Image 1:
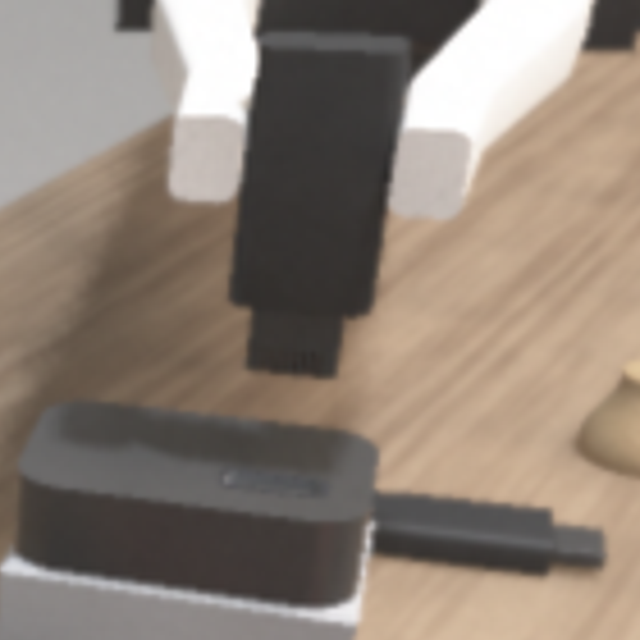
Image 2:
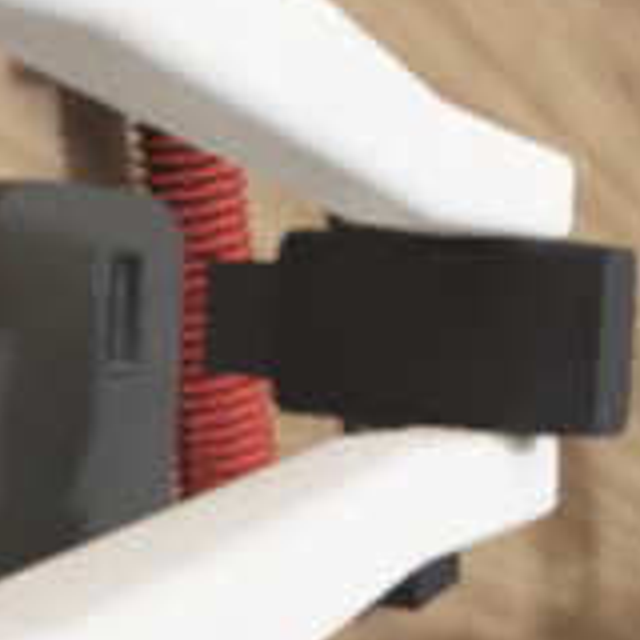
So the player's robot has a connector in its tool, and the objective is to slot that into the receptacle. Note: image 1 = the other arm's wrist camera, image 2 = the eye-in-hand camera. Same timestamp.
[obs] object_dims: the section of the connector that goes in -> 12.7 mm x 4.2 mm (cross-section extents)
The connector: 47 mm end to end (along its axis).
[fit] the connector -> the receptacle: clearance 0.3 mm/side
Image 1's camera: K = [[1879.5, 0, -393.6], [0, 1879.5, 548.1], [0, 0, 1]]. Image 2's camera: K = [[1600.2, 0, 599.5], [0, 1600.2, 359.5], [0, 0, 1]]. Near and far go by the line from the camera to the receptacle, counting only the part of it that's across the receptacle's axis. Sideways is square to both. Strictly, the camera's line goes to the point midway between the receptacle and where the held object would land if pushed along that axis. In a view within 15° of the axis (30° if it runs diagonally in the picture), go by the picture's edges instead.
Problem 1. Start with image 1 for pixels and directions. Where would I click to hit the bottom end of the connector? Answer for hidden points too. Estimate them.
(291, 370)
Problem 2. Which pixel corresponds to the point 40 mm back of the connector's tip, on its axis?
(327, 95)
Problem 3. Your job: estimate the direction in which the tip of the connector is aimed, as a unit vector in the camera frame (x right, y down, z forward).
[0.05, 0.88, 0.48]
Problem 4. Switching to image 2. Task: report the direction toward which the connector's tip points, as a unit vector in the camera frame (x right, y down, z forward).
[-0.92, -0.06, 0.39]
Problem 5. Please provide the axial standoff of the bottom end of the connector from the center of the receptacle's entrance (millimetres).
16 mm
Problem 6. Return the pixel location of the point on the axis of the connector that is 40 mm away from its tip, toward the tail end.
(550, 337)
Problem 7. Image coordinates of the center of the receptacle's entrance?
(124, 310)
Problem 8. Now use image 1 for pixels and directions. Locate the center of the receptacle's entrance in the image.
(273, 483)
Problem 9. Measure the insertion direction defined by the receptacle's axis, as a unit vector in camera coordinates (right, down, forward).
[0.05, 0.88, 0.48]
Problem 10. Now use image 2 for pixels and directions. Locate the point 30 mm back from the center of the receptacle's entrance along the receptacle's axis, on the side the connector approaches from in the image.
(349, 324)
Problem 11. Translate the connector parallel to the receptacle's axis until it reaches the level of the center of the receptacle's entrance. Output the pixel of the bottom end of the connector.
(97, 308)
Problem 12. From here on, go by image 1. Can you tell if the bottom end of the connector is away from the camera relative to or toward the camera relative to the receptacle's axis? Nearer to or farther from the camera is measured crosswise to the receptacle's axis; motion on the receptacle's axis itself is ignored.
away
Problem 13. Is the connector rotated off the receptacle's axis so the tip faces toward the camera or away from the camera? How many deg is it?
0°
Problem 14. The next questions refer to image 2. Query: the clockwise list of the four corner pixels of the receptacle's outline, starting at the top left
(113, 250), (141, 253), (136, 367), (108, 368)
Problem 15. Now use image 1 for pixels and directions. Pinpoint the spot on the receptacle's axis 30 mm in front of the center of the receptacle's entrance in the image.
(299, 290)
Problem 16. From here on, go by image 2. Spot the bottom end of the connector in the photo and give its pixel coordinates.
(214, 315)
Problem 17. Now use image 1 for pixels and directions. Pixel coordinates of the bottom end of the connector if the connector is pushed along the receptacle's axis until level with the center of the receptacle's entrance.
(278, 469)
